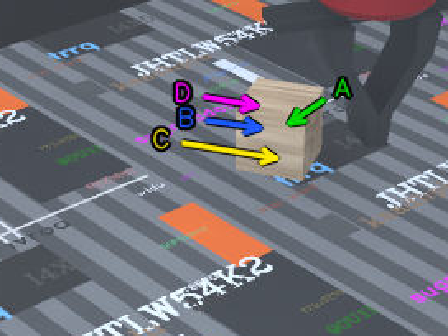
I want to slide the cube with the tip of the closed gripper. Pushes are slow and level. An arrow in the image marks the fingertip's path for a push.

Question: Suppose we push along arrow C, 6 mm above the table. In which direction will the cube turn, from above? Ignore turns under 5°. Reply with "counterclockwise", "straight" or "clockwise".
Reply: counterclockwise

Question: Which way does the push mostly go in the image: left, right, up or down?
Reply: right

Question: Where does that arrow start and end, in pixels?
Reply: From (183, 143) to (275, 158)
